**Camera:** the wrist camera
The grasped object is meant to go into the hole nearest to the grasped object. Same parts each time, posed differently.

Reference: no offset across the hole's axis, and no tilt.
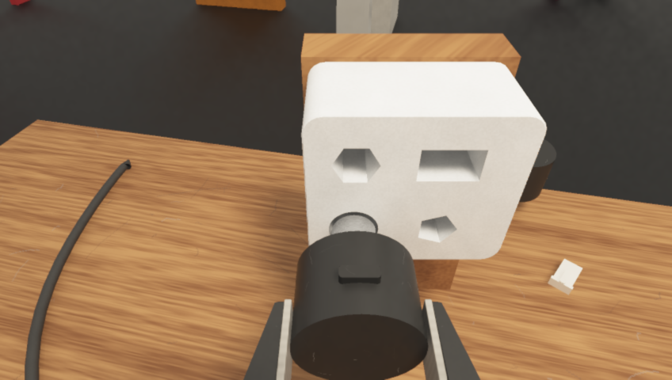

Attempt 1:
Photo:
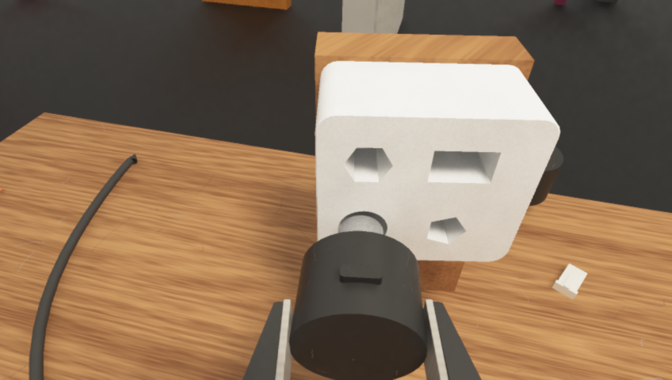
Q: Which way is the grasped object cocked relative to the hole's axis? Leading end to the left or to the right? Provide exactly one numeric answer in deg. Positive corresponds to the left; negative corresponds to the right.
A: -3
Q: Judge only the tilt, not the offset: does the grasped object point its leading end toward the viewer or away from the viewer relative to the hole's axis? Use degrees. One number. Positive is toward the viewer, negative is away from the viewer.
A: 0
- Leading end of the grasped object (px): (361, 229)

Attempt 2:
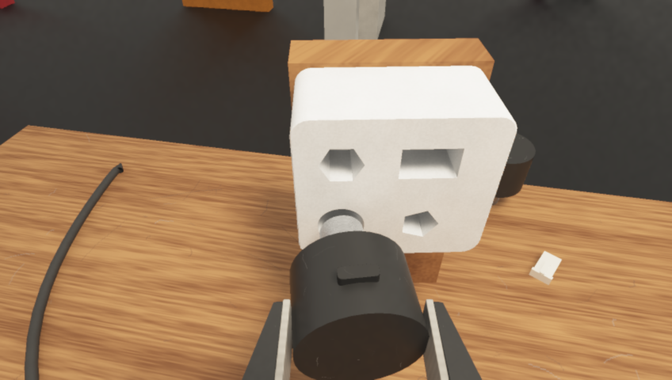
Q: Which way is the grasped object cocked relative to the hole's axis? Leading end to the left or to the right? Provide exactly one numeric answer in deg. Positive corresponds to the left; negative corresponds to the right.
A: 5
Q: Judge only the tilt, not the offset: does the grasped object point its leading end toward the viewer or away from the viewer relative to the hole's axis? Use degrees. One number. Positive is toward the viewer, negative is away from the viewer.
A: 0
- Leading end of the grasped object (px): (340, 230)
